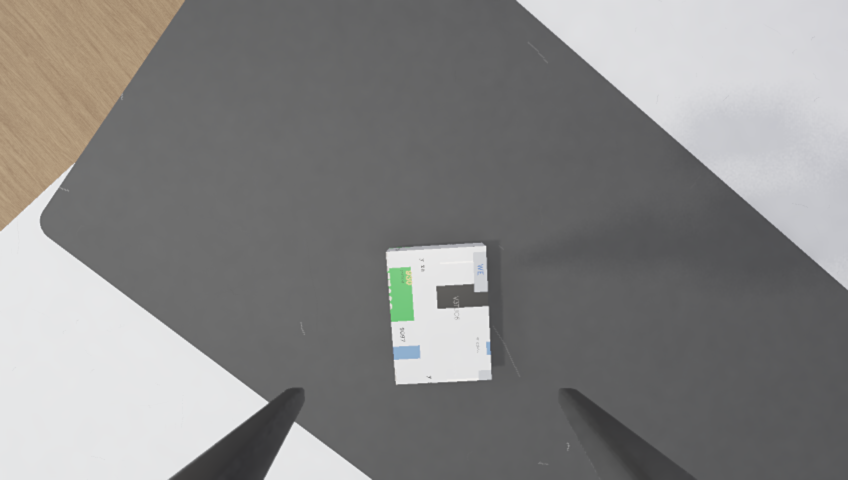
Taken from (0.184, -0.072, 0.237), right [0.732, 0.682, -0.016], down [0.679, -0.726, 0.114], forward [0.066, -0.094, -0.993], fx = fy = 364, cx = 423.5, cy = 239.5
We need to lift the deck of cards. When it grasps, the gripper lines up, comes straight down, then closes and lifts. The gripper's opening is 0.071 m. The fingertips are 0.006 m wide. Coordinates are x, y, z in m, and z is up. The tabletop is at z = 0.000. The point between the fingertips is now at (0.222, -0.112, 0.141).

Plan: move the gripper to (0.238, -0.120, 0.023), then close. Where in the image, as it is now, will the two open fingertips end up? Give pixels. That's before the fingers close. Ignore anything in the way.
(383, 317) and (500, 317)

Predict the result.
The fingers miss it, and close on air.
